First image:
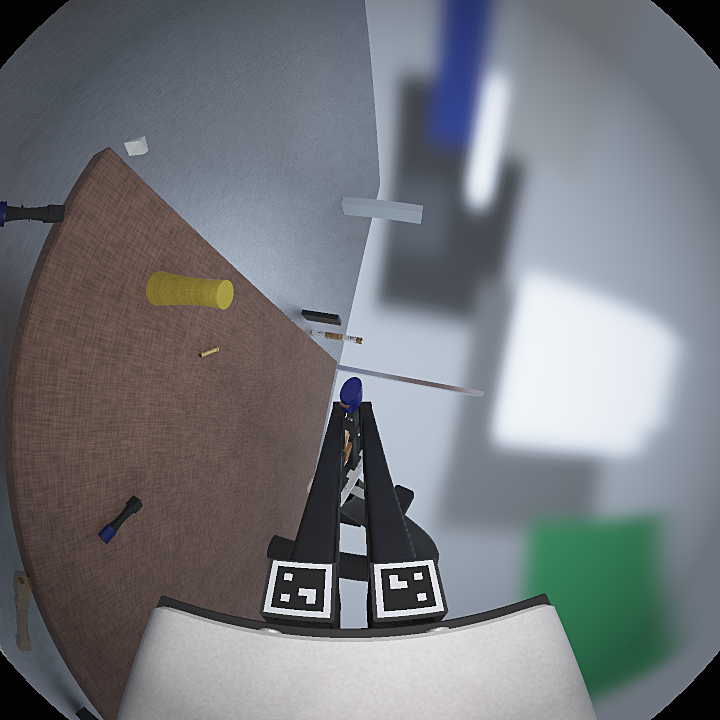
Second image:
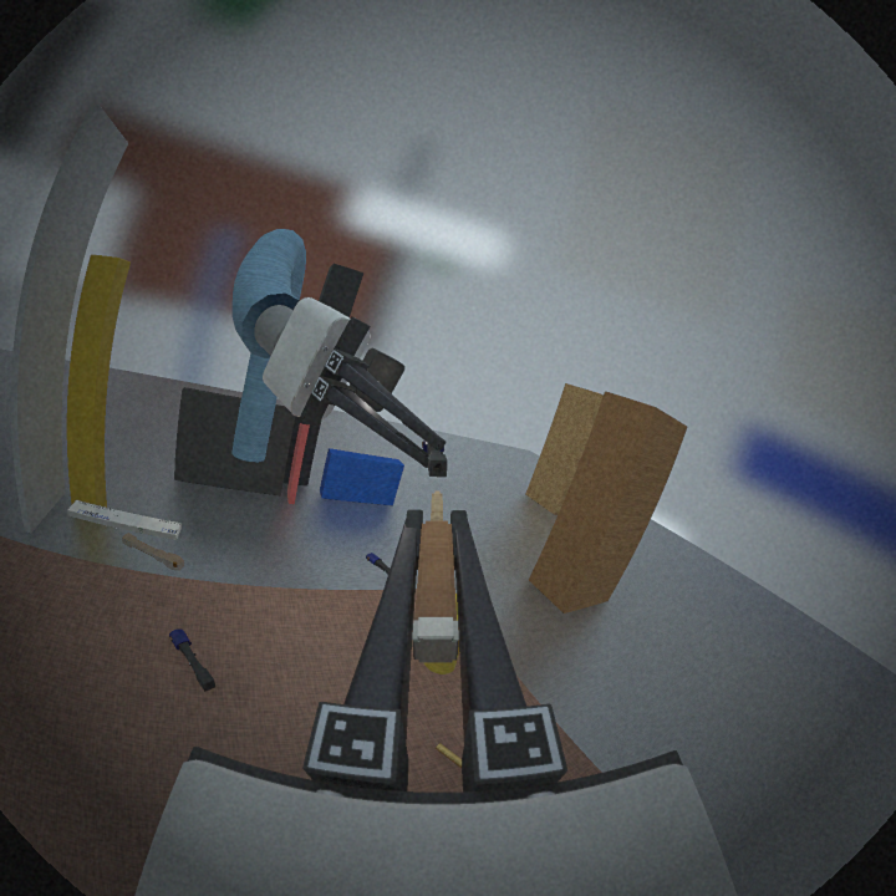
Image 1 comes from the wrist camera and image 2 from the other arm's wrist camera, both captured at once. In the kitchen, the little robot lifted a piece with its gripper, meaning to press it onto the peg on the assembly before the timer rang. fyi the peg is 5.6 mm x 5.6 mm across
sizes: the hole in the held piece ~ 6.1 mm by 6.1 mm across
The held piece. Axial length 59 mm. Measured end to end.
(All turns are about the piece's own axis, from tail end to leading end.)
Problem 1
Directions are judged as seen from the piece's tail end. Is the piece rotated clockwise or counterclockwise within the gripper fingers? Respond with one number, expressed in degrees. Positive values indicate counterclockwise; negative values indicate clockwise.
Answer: -27.4
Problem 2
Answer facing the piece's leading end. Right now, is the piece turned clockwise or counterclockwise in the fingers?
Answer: Counterclockwise
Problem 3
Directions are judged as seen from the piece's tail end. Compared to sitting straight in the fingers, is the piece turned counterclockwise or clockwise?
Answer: Clockwise
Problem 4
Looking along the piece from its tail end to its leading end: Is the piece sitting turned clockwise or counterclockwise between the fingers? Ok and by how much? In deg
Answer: 27.4 deg clockwise
